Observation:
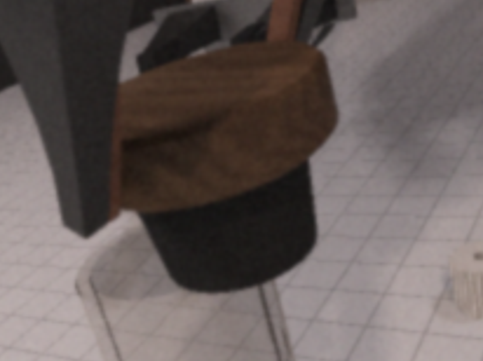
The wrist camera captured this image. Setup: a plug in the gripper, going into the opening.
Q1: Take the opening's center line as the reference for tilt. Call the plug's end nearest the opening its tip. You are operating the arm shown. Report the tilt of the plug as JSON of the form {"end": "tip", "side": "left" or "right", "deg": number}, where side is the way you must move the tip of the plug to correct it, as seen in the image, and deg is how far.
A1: {"end": "tip", "side": "left", "deg": 2}

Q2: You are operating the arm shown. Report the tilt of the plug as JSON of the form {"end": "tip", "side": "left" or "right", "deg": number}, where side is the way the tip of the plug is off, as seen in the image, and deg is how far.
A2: {"end": "tip", "side": "right", "deg": 2}

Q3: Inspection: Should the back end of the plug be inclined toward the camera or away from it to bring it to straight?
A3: The back end should be inclined 2° away from the camera.

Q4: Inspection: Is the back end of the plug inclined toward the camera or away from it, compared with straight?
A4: The back end is inclined 2° toward the camera.

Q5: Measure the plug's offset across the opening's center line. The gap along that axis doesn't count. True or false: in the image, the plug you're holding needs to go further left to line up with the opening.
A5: True

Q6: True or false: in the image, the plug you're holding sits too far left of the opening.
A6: False

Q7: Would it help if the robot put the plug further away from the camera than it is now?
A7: Yes

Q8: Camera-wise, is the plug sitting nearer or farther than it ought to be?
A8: nearer
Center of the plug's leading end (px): (241, 247)
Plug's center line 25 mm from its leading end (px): (199, 110)
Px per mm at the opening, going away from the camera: 2.4
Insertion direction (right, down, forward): [0.25, 0.90, 0.37]
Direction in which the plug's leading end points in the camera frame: [0.28, 0.87, 0.40]
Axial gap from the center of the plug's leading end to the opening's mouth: 2 mm
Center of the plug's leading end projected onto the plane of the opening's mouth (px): (244, 256)
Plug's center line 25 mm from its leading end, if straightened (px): (203, 107)
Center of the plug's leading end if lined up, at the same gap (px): (165, 245)
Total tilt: 3 degrees
